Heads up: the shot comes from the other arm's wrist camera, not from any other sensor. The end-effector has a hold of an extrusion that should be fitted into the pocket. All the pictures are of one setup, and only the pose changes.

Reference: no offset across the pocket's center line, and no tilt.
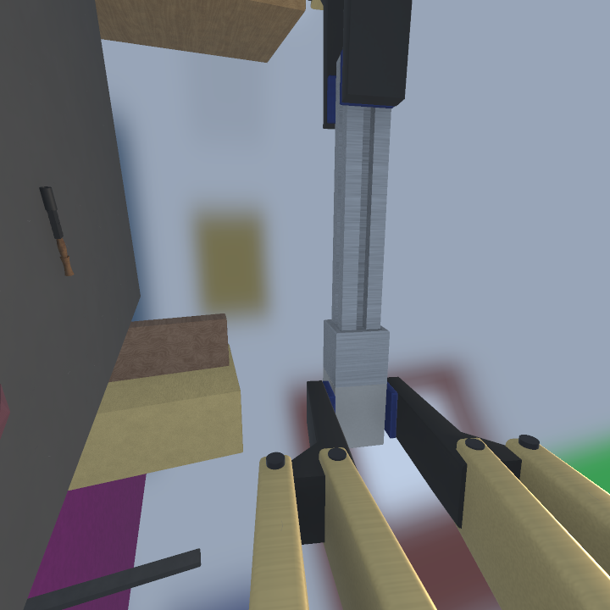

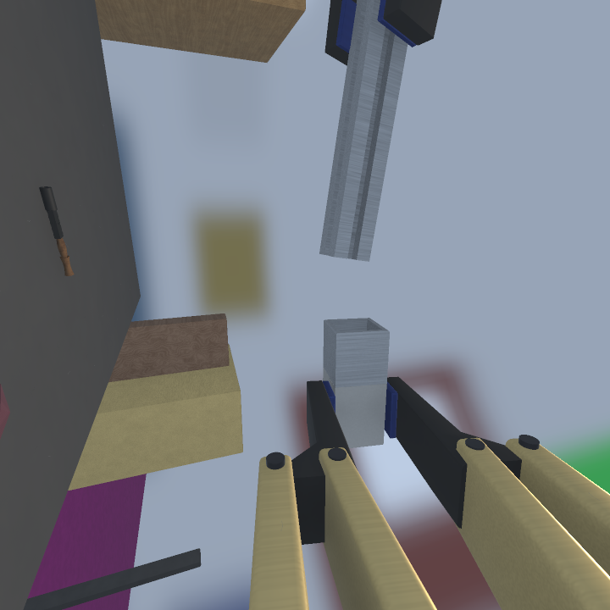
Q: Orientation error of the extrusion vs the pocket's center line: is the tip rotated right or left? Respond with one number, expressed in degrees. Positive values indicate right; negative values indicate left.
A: -8

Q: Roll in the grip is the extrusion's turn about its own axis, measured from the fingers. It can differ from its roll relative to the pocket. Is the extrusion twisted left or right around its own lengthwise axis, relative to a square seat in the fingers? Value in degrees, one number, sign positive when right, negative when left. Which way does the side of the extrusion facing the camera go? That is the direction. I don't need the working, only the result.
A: -17

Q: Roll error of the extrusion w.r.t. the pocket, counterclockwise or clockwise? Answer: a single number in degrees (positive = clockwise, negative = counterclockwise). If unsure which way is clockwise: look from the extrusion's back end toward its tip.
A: -9

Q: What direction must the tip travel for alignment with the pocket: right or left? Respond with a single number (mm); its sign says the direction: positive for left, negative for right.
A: -5.2

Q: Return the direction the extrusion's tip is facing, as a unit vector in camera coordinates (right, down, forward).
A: [-0.14, 0.97, 0.18]

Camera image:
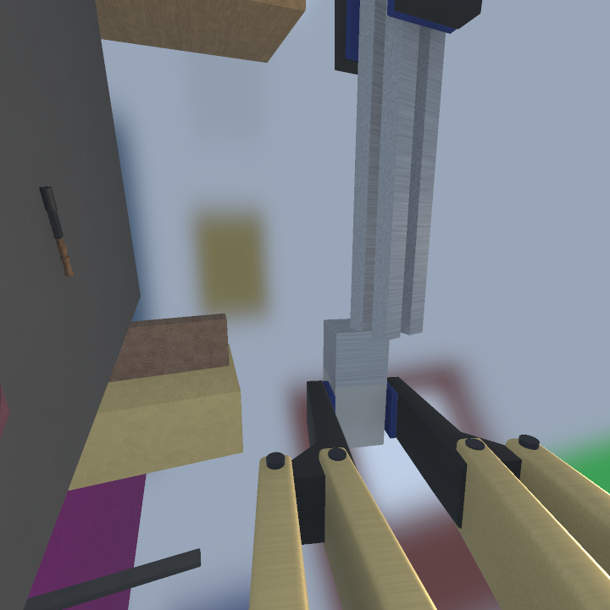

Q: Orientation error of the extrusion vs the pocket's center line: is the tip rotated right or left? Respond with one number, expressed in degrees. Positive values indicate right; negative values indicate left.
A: 0

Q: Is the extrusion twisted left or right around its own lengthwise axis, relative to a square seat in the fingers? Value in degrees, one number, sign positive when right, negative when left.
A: 11

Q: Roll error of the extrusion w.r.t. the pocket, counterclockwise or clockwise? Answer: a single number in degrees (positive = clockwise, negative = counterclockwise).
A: -23

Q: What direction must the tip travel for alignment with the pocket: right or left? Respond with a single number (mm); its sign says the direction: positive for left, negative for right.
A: 10.3

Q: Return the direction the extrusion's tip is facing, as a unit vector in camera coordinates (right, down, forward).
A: [0.00, 0.98, 0.21]
